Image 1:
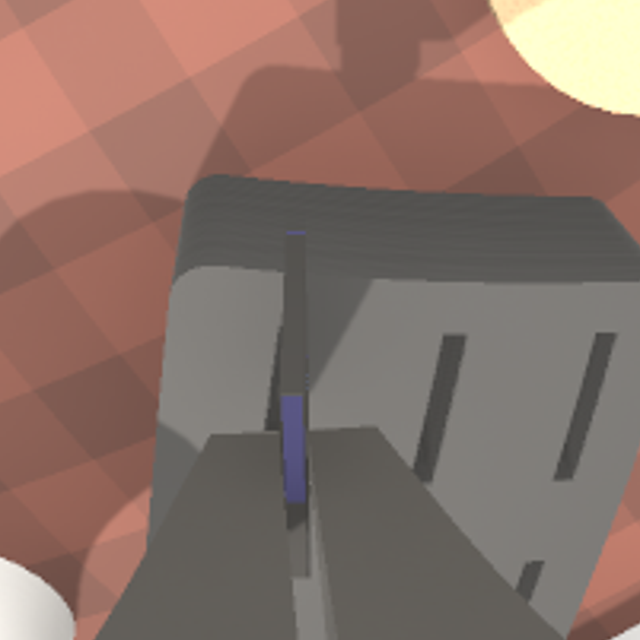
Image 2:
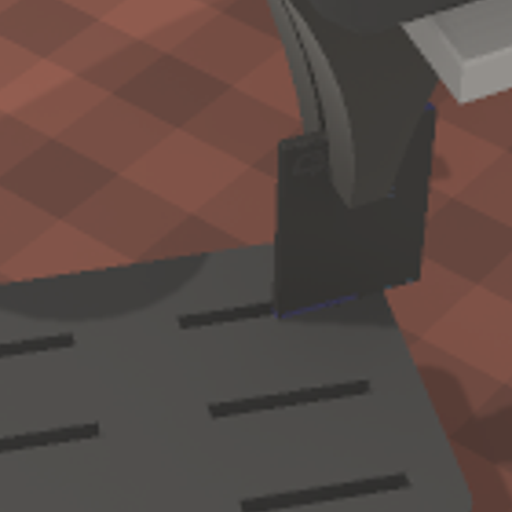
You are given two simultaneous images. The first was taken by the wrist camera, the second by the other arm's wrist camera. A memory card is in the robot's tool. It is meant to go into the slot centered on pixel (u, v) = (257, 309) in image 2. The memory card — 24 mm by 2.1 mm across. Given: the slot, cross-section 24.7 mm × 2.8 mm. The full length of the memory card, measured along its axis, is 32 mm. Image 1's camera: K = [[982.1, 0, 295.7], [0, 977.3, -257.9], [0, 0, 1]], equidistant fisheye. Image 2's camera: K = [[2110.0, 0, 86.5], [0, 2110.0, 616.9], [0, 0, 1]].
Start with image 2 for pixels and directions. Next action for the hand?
Swing the memory card's rear end 2° toward the camera, pivoting on its leading end. Turn it 8° clockwise, as seen from its rear end. Move the memory card 13.4 mm left and 4.1 mm toward the camera. Then push it straight in.
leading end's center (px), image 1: (297, 318)
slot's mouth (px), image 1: (280, 407)
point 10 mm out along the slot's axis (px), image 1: (282, 456)
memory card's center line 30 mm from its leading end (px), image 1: (295, 480)
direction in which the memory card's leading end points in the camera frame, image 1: [0.01, 0.03, 1.00]
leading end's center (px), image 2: (346, 296)
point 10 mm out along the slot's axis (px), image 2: (261, 260)
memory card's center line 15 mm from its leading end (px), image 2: (351, 219)
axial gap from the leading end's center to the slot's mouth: 0.2 mm
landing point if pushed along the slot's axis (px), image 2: (346, 297)
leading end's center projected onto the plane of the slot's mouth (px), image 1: (297, 316)
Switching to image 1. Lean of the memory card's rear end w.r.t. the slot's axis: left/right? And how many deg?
left, 3°
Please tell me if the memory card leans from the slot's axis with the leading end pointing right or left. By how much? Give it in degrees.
right, 3°
